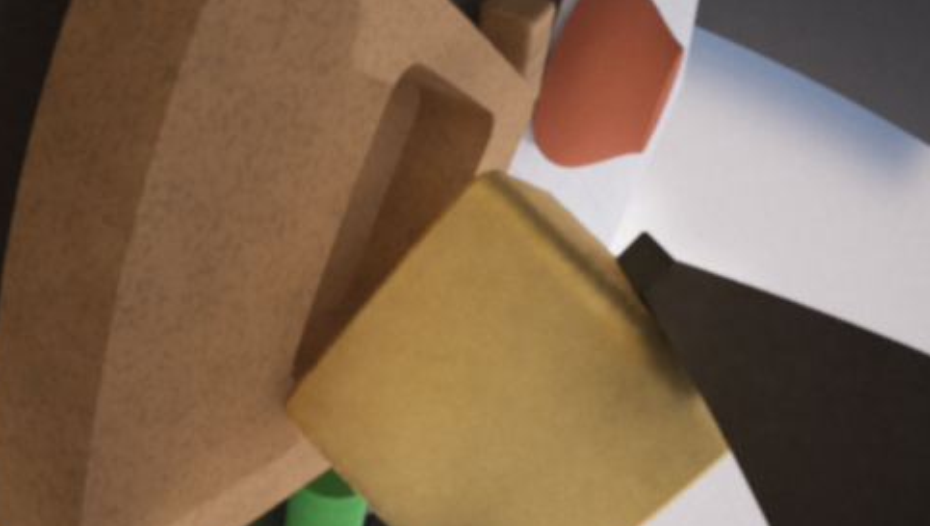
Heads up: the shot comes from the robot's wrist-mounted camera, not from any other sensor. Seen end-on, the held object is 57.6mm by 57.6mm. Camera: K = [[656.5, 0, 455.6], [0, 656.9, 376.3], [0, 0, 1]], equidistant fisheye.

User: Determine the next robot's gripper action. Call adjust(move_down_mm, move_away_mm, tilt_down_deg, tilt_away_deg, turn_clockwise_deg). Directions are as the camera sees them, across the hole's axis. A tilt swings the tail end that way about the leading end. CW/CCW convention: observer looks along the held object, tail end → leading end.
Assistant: adjust(-8.9, 2.1, -20, -3, 0)
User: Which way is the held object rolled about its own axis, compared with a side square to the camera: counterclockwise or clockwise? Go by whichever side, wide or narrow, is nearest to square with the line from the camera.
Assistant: counterclockwise
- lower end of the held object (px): (427, 286)
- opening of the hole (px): (407, 229)
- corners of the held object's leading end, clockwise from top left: (482, 166), (547, 193), (396, 358), (275, 411)
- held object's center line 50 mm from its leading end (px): (604, 466)
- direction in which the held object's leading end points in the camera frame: [-0.70, -0.71, 0.08]
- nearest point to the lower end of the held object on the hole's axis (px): (449, 247)
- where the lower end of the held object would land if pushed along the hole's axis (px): (386, 267)
